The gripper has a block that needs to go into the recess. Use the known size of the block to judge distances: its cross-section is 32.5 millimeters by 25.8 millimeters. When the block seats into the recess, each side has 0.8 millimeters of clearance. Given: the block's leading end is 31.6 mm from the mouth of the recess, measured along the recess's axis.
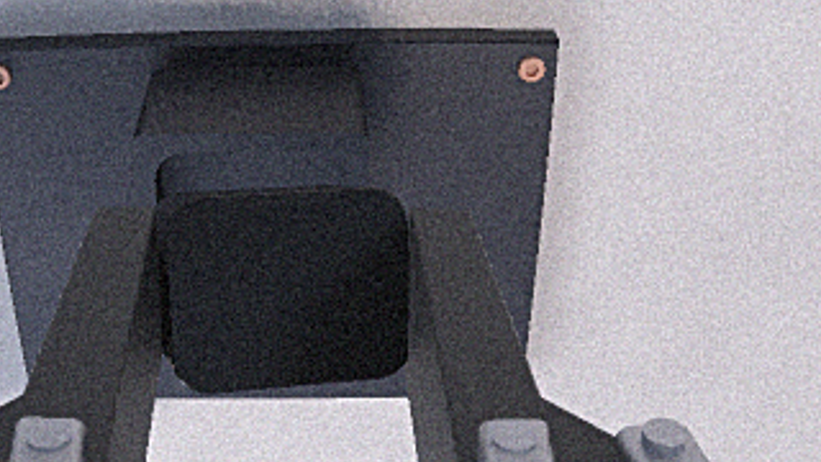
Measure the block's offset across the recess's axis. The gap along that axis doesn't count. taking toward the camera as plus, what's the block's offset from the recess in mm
+10.0 mm
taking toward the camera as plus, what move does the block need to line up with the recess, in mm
-10.0 mm
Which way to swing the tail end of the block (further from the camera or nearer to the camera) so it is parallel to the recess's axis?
further
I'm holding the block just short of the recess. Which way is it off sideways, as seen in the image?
Right.
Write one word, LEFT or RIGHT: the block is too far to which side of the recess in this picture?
RIGHT
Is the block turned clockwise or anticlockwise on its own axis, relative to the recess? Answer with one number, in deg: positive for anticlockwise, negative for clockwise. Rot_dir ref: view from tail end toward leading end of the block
-1.3
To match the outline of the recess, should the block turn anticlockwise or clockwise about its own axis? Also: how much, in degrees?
anticlockwise, 1.3 deg
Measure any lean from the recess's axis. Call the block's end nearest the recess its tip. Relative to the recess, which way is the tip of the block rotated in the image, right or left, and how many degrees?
Left, 9.9 degrees
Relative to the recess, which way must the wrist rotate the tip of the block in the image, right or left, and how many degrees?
Right, 9.9 degrees
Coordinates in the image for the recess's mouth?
(252, 219)
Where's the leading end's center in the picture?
(257, 273)
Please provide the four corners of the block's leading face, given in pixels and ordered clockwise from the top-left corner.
(146, 194), (357, 183), (364, 348), (156, 364)
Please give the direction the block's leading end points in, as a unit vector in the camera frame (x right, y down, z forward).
[-0.23, -0.06, 0.97]
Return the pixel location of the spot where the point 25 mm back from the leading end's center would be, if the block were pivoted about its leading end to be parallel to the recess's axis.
(251, 377)
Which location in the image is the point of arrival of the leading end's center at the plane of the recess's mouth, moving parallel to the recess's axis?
(264, 171)
